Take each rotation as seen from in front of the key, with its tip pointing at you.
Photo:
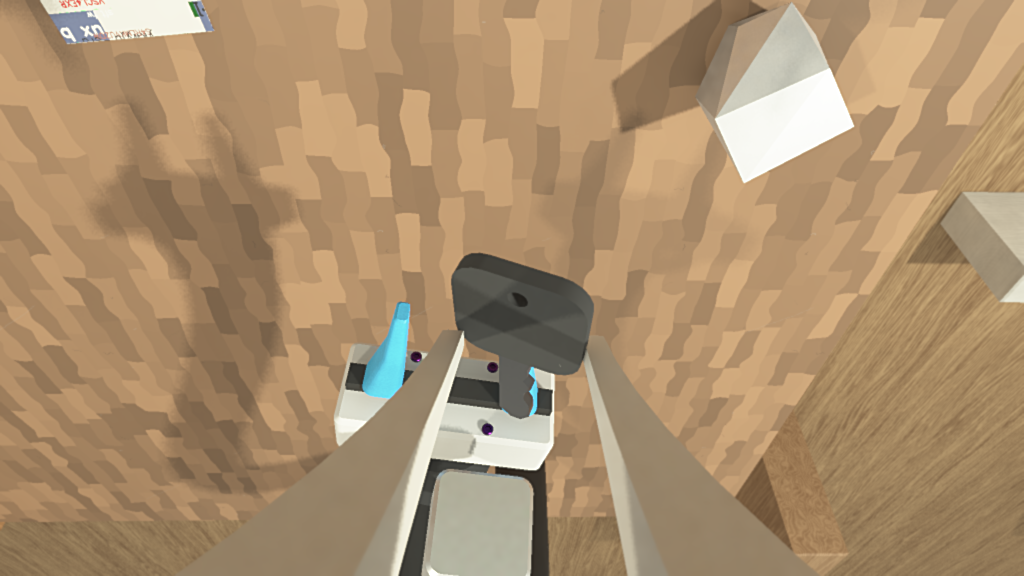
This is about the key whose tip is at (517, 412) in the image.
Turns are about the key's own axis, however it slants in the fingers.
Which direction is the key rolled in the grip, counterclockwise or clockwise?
Counterclockwise
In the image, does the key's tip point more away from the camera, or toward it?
Away
